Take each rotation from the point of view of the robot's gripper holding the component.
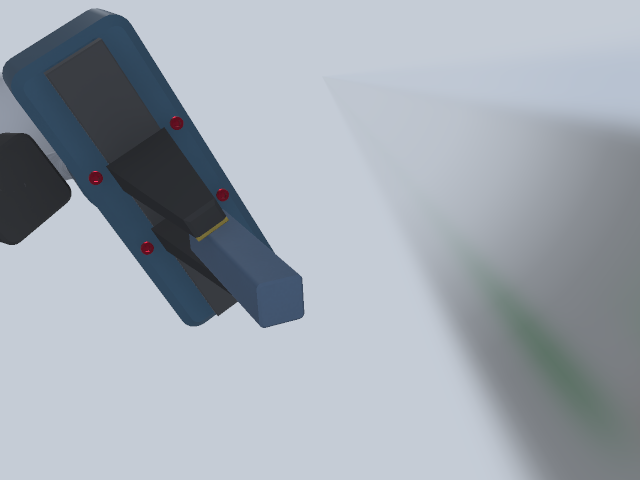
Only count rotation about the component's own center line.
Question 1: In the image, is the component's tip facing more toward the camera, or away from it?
toward

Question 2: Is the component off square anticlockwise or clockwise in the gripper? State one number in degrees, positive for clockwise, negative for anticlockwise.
-26
